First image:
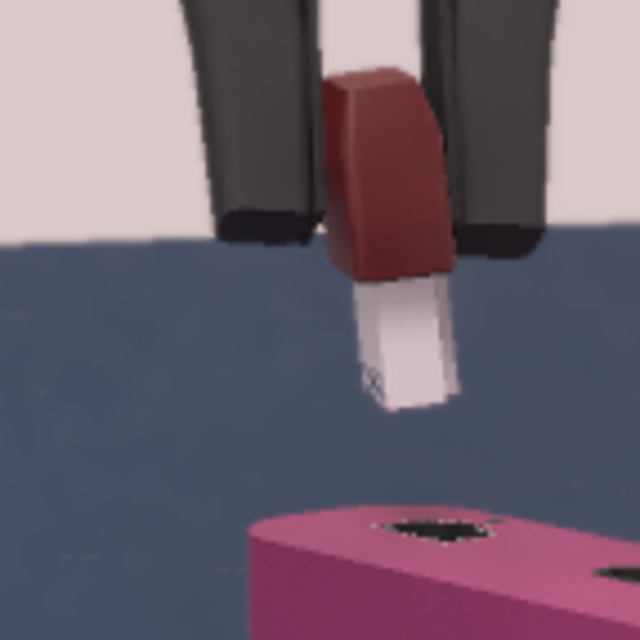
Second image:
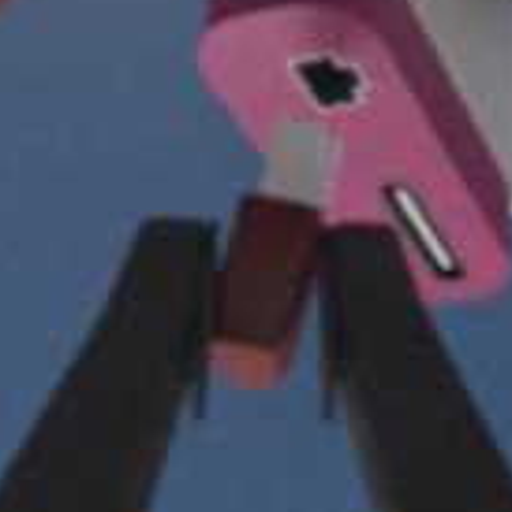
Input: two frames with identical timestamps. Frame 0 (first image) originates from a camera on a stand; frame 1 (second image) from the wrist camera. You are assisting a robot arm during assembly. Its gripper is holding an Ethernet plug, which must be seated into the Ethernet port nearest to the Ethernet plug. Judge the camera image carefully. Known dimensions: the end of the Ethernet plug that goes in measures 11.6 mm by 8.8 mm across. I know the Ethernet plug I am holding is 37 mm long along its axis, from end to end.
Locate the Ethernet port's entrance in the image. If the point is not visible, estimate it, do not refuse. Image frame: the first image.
[435, 531]

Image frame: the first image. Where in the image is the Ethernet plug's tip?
[405, 397]

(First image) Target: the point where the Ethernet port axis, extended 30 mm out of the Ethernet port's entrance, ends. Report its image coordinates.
[430, 264]

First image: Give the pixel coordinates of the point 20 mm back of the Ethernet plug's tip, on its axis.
[386, 223]

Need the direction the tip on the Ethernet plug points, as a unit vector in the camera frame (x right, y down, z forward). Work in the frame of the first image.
[0.13, 0.98, 0.14]

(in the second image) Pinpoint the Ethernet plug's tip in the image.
[302, 140]

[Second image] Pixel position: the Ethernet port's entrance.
[325, 82]

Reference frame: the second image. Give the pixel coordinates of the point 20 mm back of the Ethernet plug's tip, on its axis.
[273, 257]

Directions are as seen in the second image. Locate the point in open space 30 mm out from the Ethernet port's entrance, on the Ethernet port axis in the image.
[306, 244]

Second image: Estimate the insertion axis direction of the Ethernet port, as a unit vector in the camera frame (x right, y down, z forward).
[0.09, -0.76, 0.64]

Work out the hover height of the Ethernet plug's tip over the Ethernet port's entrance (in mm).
15

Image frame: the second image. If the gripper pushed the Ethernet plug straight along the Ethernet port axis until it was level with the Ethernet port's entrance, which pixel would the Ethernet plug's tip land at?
[312, 65]

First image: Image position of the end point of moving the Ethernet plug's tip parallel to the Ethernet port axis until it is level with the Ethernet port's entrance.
[407, 526]

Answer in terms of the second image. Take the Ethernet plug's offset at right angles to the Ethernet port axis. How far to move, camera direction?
4 mm away from the camera.

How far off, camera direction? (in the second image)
4 mm too close to the camera.

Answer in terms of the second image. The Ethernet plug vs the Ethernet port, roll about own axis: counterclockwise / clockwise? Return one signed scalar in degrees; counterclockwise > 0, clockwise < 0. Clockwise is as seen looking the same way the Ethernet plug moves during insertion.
-25.9

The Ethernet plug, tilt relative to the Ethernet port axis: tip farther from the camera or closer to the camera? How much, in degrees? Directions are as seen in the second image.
3.1 degrees closer

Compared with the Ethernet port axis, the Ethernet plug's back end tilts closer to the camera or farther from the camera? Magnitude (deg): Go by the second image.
3.1 degrees farther

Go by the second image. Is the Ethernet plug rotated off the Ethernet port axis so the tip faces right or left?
right

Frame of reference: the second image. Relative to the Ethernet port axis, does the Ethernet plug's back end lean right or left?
left

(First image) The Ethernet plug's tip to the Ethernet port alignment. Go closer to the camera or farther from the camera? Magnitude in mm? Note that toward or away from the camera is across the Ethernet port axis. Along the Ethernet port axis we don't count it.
3 mm closer

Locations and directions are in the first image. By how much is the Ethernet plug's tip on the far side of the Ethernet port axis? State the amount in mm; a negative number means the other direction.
+3

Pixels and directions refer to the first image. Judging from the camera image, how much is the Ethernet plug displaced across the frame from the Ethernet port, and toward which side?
3 mm toward the left

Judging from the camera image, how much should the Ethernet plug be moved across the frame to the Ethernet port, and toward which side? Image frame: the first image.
3 mm toward the right
